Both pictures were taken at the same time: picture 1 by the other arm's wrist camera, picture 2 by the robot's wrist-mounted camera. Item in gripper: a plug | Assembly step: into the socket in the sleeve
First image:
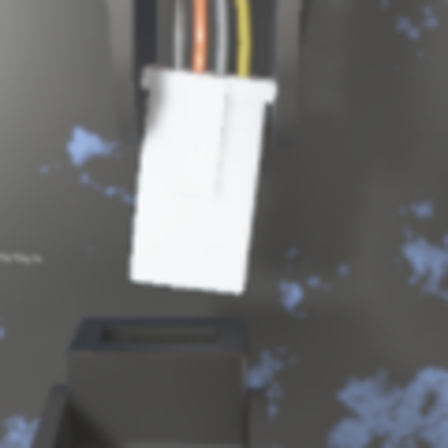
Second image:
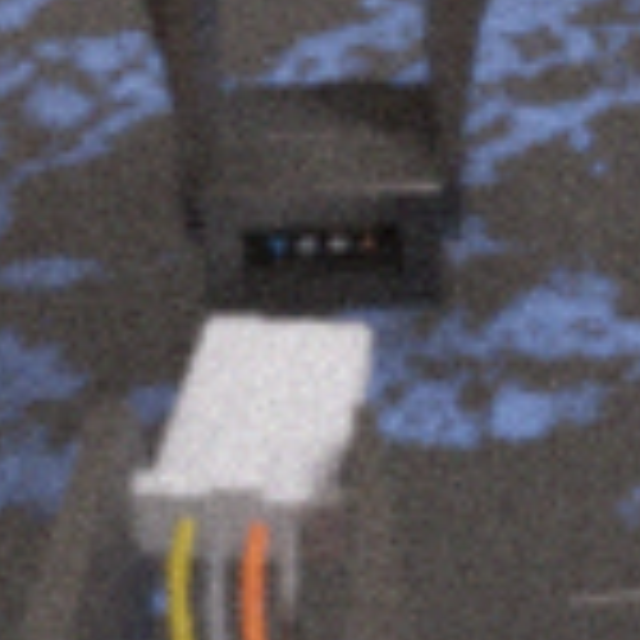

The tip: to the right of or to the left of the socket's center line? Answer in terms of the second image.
left
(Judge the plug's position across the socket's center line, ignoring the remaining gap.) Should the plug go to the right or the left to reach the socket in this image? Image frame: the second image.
The right
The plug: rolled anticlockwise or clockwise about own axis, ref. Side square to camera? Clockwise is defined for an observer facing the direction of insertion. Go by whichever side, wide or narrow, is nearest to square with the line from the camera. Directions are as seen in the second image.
anticlockwise
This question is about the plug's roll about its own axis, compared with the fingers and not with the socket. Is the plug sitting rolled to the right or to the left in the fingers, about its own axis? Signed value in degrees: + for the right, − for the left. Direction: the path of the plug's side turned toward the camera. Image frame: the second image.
0
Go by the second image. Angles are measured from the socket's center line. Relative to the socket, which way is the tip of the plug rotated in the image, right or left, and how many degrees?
Right, 6 degrees
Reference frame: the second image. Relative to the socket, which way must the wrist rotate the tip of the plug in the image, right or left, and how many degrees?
Left, 6 degrees
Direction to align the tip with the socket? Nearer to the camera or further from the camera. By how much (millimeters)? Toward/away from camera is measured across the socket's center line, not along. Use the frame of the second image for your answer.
6.6 mm nearer
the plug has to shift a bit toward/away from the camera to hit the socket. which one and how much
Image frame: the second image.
toward, 6.6 mm
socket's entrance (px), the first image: (159, 334)
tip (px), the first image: (187, 280)
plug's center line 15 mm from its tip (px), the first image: (201, 156)
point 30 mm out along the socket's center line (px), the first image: (155, 67)
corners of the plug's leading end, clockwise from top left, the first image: (136, 267), (242, 280), (242, 293), (130, 280)
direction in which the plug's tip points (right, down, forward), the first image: [-0.11, 0.97, 0.21]
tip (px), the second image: (288, 347)
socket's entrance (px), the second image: (322, 253)
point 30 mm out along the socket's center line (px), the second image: (319, 468)
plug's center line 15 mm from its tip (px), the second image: (260, 451)
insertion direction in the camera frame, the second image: [-0.02, -0.37, 0.93]
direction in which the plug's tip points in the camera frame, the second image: [0.09, -0.36, 0.93]
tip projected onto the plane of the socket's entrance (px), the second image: (290, 319)
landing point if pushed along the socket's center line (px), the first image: (188, 315)
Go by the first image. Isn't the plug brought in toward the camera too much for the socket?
No
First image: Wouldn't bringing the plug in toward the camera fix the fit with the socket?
Yes
